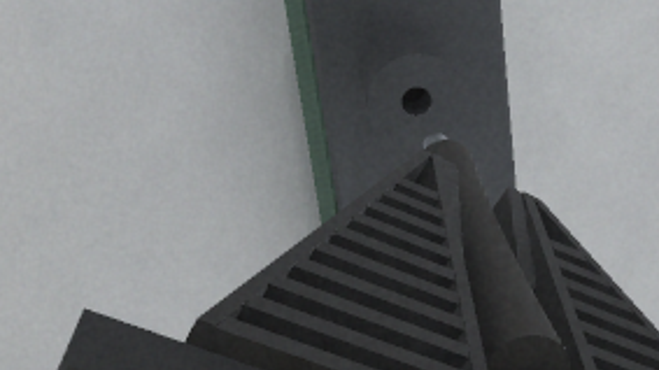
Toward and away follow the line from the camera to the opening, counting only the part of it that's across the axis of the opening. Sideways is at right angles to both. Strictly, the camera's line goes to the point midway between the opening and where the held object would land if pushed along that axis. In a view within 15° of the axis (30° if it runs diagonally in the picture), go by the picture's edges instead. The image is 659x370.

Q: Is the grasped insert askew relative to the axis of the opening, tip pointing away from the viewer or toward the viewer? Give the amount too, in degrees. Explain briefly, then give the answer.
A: If it were straight, the grasped insert would be seen about 22° from end-on
It's seen about 24° from end-on
Its tail end leans 24 - 22 = 2° away from the viewer, so its tip points toward the viewer
=> 2° toward
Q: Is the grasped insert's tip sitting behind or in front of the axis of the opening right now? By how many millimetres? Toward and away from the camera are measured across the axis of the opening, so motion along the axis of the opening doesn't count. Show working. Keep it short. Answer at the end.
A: Tip at (436, 146), opening at (416, 101)
Gap along the axis ≈ 19.5 mm
Pushed straight in, it lands at (420, 109)
Its miss has a component of 8.8 px away from the viewer
Scale that way ≈ 5.22 px/mm
Offset = 8.8 / 5.22 = 1.7 mm
=> 1.7 mm behind
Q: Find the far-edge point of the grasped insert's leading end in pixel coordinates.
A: (441, 159)
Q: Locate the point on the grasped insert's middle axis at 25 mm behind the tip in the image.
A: (463, 214)
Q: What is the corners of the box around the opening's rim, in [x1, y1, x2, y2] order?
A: [401, 87, 431, 116]
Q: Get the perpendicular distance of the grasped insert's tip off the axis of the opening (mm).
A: 1.7
